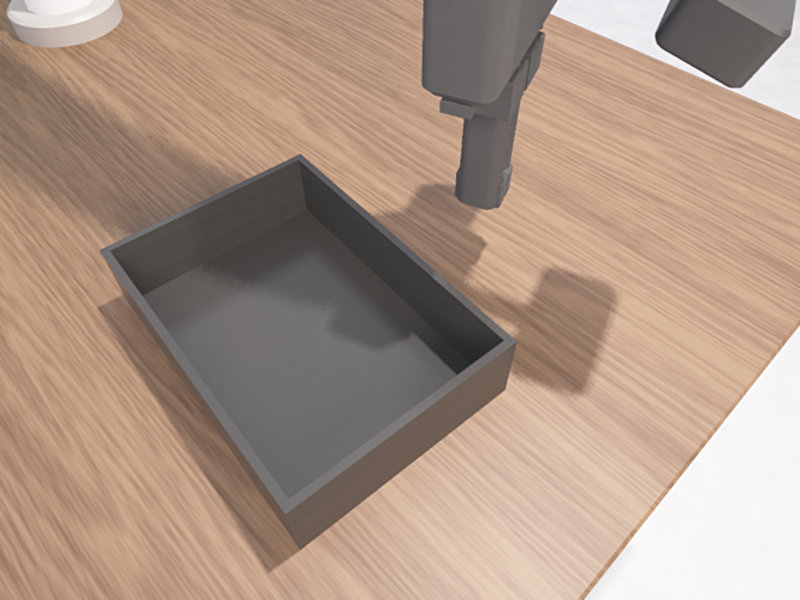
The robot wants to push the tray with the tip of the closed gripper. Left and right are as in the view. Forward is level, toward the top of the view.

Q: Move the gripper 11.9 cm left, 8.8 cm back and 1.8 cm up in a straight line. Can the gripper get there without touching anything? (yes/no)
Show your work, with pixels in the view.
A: Path of the gripper's tip: (481, 192) to (232, 293)
Height above the table: 4.1 cm to 5.9 cm
Nothing is in the way.
Answer: yes
